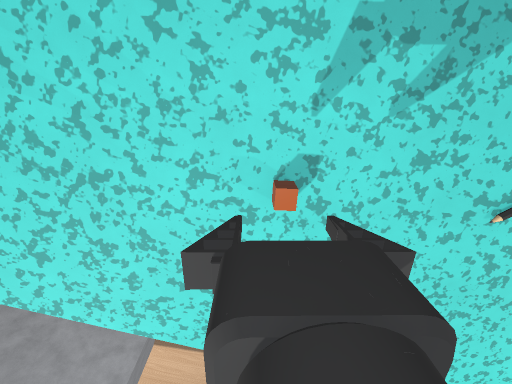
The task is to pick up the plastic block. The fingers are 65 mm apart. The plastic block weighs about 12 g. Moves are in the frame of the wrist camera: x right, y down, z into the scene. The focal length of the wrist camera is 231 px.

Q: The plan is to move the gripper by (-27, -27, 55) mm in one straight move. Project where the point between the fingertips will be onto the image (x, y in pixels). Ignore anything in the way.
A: (250, 188)

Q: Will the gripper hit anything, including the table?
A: Yes

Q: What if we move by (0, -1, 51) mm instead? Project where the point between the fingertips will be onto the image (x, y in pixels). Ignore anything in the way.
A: (277, 215)

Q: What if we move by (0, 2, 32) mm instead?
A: (279, 220)

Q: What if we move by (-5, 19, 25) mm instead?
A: (275, 239)

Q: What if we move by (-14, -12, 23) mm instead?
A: (264, 204)

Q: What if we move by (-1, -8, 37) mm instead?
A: (278, 209)

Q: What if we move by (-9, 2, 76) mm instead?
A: (267, 215)

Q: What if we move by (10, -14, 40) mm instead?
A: (289, 202)

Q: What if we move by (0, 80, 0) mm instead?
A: (284, 326)
